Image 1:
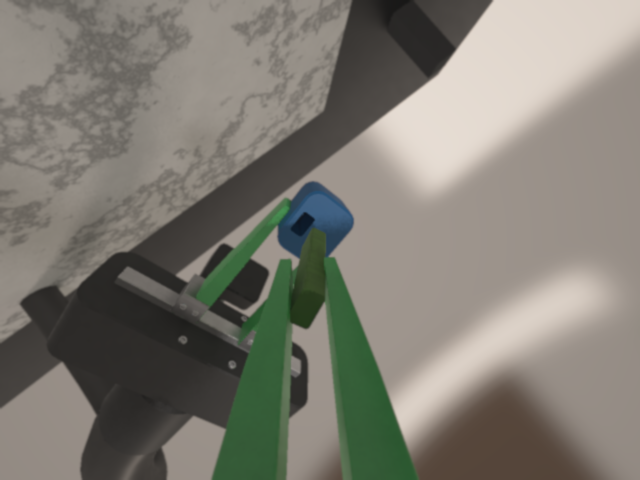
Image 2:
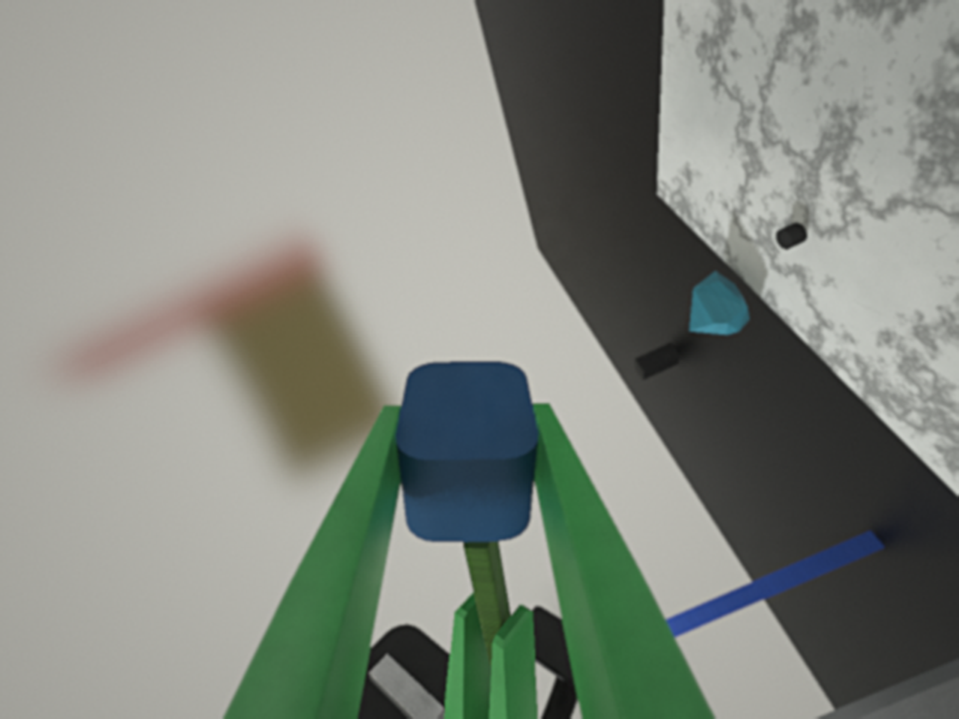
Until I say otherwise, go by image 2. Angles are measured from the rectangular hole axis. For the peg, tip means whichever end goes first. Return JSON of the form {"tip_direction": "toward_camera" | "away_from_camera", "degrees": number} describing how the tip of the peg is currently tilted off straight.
{"tip_direction": "away_from_camera", "degrees": 2}
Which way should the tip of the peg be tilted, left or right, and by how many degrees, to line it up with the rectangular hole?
Right, 8 degrees
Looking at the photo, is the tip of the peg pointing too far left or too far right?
It's pointing too far left.
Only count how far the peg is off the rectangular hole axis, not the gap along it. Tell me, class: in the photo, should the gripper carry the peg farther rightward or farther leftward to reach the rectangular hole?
It should carry it farther rightward.
